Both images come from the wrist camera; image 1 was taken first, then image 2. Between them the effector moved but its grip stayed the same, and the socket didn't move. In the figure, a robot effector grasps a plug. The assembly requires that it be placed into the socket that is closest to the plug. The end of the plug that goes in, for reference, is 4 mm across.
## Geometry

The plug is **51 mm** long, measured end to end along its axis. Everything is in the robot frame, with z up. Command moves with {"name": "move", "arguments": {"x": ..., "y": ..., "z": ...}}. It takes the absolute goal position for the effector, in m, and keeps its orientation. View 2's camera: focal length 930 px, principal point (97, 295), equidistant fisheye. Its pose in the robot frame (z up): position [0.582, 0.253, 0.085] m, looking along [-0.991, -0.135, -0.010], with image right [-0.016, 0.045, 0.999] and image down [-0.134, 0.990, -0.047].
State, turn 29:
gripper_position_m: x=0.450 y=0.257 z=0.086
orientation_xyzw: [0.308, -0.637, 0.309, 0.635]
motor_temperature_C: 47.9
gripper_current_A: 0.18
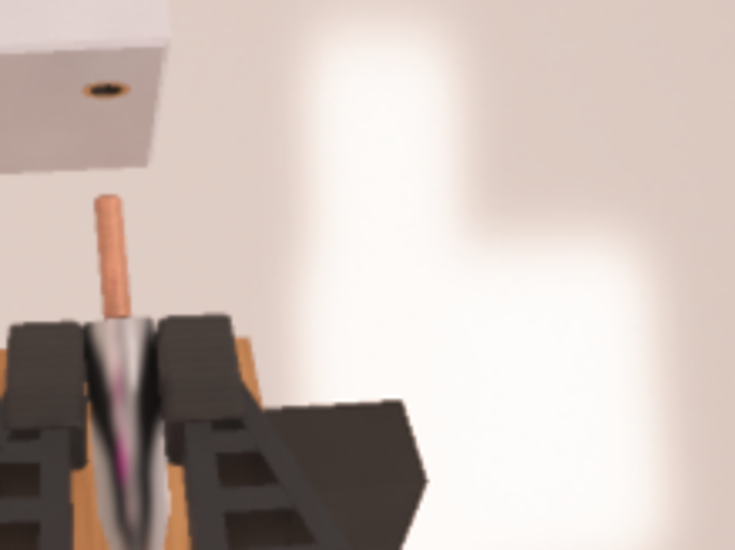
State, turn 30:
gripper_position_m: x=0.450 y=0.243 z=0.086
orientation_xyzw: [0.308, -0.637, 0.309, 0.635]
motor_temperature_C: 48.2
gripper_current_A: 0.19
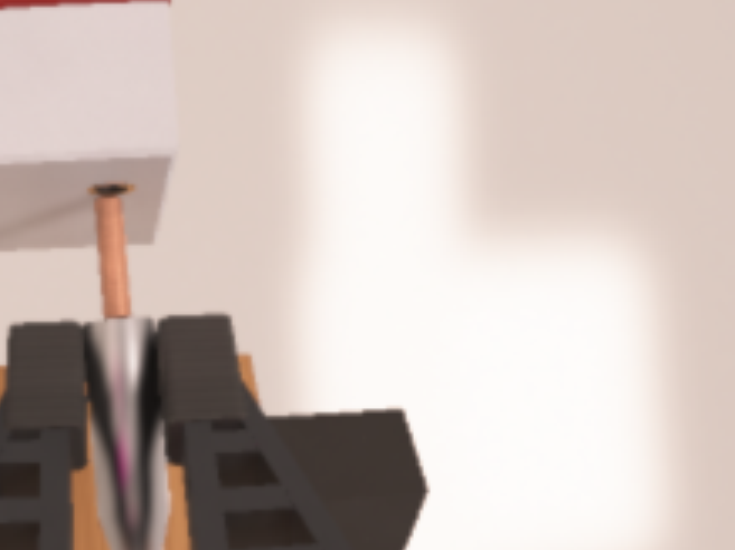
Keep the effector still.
{"name": "move", "arguments": {"x": 0.450, "y": 0.243, "z": 0.086}}
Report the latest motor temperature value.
48.2 C
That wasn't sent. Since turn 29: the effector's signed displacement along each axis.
x=0.000 y=-0.014 z=0.000
